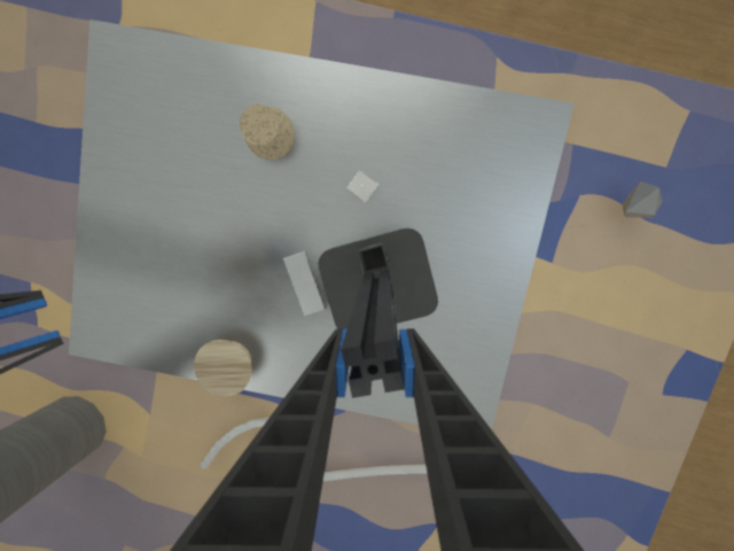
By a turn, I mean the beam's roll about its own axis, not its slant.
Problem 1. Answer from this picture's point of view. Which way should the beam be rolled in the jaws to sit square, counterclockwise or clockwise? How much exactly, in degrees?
Clockwise, 11°
